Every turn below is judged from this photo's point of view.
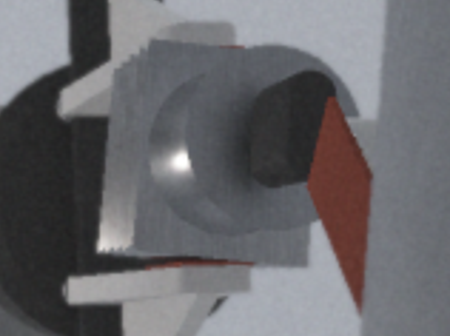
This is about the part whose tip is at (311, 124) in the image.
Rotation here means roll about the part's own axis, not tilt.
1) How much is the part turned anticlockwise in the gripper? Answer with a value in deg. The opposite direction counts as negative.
-7

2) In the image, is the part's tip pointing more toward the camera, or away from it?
toward

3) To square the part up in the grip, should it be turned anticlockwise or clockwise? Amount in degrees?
7° anticlockwise
